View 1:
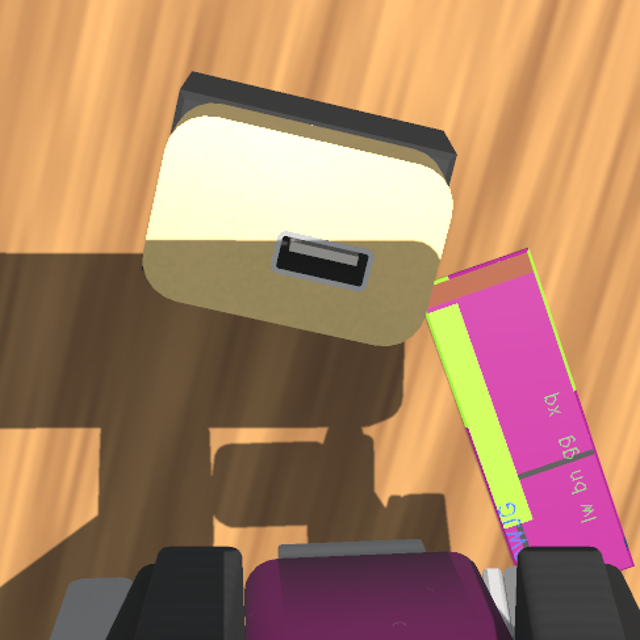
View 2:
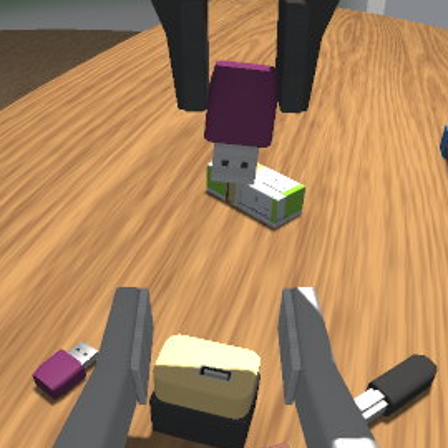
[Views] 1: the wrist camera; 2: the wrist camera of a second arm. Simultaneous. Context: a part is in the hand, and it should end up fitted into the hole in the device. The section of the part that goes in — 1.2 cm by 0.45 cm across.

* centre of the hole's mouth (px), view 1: [322, 261]
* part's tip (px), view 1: [350, 566]
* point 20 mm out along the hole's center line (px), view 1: [323, 298]
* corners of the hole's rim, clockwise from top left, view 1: [283, 235], [369, 254], [361, 287], [275, 267]
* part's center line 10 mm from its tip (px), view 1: [361, 609]
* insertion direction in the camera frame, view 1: [-0.04, -0.25, 0.97]
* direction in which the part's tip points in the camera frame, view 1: [-0.10, -0.15, 0.98]
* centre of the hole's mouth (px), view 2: [215, 373]
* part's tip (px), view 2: [232, 180]
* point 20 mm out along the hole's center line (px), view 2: [217, 338]
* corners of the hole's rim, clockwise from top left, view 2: [202, 365], [231, 372], [228, 381], [198, 374]
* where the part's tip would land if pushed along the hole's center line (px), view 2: [219, 383]
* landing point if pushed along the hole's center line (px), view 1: [334, 295]
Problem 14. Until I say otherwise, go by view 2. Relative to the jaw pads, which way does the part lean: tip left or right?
left
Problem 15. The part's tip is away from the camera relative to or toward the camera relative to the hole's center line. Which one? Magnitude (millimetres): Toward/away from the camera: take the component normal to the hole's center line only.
4.8 mm toward
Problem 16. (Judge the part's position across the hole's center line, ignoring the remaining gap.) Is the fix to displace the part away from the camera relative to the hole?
Yes
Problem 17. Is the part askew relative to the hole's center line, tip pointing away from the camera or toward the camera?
toward
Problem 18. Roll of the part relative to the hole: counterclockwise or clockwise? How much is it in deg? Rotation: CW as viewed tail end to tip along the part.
14° counterclockwise
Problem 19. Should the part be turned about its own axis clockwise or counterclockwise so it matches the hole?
clockwise
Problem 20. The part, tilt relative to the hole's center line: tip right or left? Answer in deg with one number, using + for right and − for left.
-3
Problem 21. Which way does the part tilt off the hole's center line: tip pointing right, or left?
left
